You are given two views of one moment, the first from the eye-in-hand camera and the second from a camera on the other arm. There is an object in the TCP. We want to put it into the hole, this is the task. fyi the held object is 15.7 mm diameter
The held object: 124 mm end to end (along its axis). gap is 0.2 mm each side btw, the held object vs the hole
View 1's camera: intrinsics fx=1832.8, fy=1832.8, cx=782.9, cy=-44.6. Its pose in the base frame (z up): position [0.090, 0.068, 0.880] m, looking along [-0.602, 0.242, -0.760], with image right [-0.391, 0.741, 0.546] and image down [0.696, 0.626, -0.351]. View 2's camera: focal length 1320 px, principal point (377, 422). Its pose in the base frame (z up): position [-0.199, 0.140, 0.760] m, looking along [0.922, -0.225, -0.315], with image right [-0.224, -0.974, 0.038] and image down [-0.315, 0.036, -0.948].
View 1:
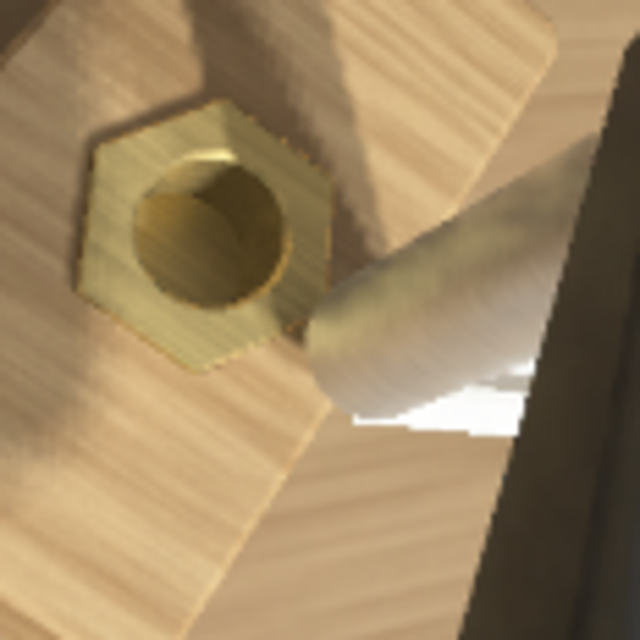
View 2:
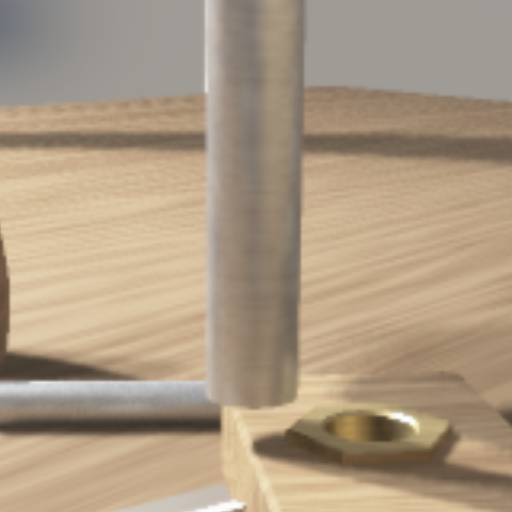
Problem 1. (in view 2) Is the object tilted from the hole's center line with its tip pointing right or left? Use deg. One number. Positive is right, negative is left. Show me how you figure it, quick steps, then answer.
Tip at (252, 394)
50 mm back along its center line: (254, 98)
If it were straight, that would be at (255, 98)
The difference has a component of 0.4 px left
At about 6.24 px/mm, that's 0.4 / 6.24 = 0.1 mm
Its rear end leans asin(0.1 / 50) = 0° that way
Answer: 0

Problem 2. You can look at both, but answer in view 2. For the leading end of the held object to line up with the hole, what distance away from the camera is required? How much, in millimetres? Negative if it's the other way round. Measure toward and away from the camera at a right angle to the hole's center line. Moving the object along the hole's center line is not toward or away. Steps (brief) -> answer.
View 2: tip at (252, 394), hole at (370, 425)
View 1: tip at (377, 345), hole at (214, 230)
Let g be the gap along the axis, d the offset away from view 2's camera, and s the offset to the right in view 2
s ≈ -20.6 mm
In view 2 it looks 4.5 mm out along the axis: 0.95 g + 0.32 d + 0.01 s = 4.5
In view 1 it looks 5.5 mm out along the axis: 0.37 g - 0.93 d - 0.08 s = 5.5
Solving: g = 5.6 mm, d = -1.9 mm
Answer: 1.9

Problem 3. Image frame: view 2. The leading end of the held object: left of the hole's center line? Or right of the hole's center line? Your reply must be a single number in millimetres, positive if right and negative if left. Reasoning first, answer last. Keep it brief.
Tip at (252, 394), hole at (370, 425)
Gap along the axis ≈ 5.7 mm
Pushed straight in, it lands at (252, 426)
Its miss has a component of 117.9 px left
Scale that way ≈ 5.71 px/mm
Offset = 117.9 / 5.71 = 20.6 mm
Answer: -20.6
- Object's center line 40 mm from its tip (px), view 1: (545, 261)
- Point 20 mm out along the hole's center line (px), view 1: (276, 182)
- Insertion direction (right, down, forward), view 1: [-0.55, 0.35, 0.76]
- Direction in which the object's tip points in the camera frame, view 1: [-0.55, 0.35, 0.76]
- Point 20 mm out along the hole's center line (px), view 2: (374, 314)
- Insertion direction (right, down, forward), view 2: [-0.04, 0.95, 0.31]
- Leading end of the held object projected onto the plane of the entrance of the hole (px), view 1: (357, 355)
